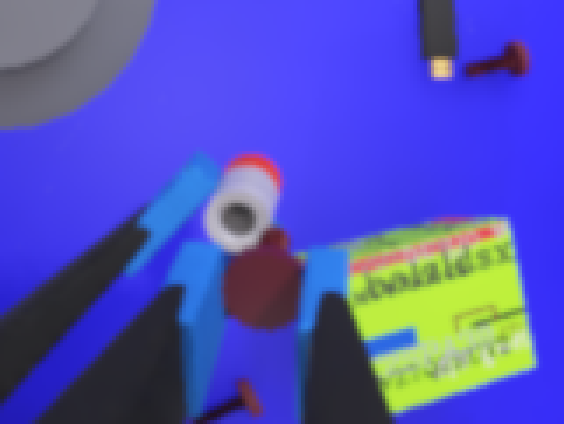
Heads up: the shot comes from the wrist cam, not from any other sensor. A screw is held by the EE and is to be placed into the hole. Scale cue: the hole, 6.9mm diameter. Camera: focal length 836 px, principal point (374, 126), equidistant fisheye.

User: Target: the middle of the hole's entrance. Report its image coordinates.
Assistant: (237, 222)
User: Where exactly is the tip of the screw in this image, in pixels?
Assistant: (275, 240)
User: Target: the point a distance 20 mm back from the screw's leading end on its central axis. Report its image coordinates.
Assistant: (265, 283)
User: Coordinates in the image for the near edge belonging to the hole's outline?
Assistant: (242, 206)
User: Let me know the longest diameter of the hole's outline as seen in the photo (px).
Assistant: 36 px
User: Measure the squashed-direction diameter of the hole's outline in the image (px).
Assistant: 33 px
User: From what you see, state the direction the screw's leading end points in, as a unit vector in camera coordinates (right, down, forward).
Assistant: [-0.03, -0.23, 0.97]
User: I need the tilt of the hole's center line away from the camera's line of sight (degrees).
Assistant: 24°
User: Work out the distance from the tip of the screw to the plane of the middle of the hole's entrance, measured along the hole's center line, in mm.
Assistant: 0 mm
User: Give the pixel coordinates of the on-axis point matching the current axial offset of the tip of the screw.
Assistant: (237, 223)
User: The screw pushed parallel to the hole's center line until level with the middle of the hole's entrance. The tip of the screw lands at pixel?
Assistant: (275, 239)
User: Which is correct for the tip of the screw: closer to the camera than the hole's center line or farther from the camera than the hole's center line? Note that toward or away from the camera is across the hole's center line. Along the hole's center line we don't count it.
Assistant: farther
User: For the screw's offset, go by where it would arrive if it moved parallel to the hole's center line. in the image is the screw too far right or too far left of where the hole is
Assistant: too far right
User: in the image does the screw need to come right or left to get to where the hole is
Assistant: left
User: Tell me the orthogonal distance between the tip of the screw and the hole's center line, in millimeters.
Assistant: 8 mm
